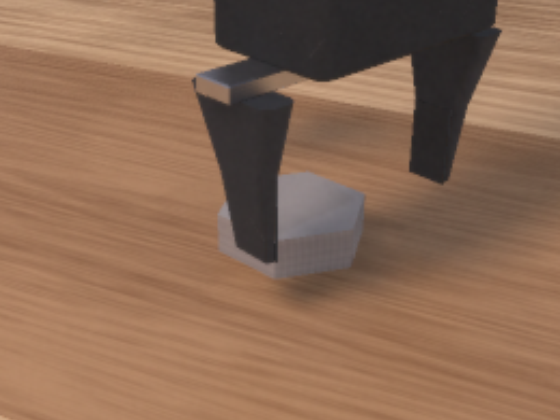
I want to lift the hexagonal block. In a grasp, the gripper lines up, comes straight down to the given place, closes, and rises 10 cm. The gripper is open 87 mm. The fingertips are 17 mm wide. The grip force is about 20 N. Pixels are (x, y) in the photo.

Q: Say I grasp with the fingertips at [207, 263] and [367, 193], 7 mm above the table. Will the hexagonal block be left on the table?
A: No.
